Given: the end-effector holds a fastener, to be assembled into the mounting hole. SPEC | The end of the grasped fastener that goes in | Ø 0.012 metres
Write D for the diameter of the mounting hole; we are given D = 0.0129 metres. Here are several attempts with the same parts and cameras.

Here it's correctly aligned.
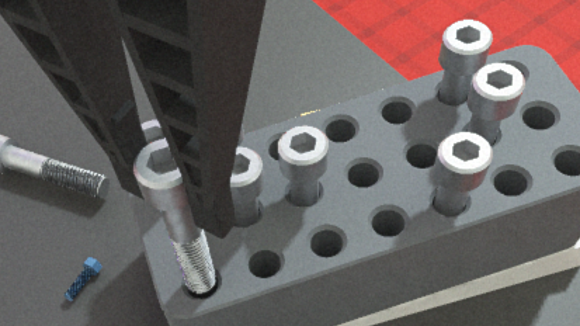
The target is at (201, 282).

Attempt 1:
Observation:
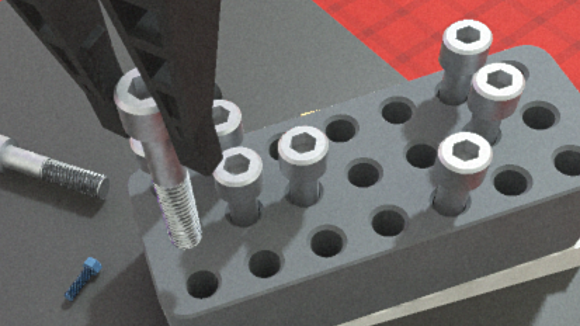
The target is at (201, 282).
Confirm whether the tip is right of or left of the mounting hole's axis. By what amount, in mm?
0.4 mm left
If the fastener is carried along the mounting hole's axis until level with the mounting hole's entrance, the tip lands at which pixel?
(195, 266)

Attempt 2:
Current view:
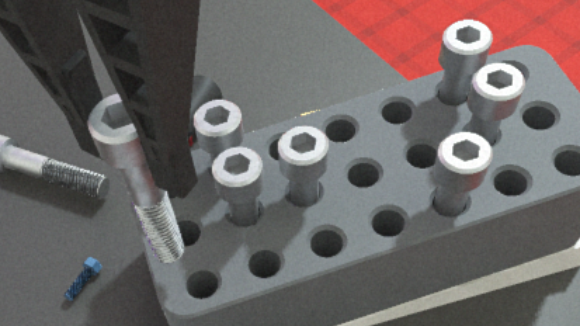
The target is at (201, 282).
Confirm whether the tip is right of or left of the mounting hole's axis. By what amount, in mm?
7.8 mm left
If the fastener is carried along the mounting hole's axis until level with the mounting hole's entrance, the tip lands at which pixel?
(176, 270)

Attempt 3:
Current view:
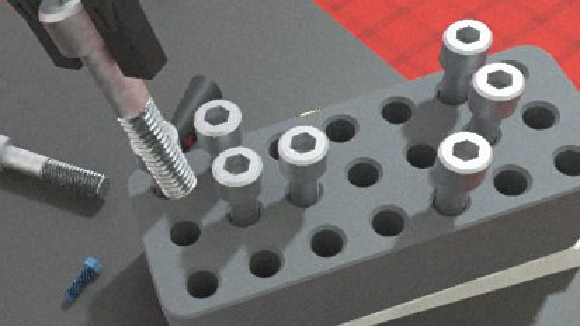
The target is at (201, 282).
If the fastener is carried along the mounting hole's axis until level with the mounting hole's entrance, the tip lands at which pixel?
(201, 257)

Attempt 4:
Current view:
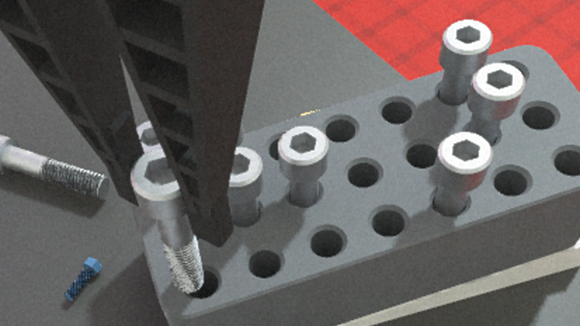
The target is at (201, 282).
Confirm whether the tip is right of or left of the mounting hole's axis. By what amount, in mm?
4.3 mm left
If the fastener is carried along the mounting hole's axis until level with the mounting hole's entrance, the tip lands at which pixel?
(189, 280)

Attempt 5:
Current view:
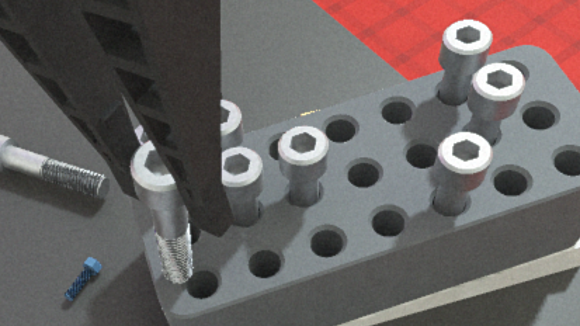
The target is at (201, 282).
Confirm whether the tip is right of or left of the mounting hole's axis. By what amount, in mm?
7.2 mm left
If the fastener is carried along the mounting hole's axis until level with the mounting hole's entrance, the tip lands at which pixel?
(179, 273)

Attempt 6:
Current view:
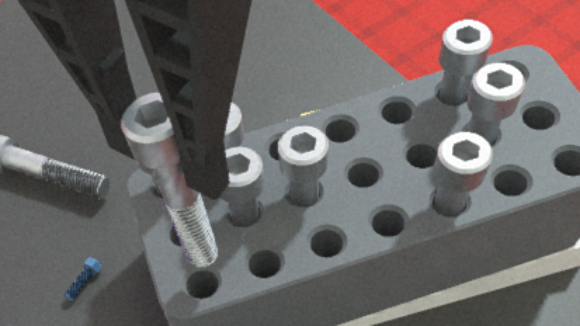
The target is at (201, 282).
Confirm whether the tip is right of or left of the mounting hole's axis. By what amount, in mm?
3.4 mm right
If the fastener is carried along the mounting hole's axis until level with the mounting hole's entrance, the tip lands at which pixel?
(208, 275)
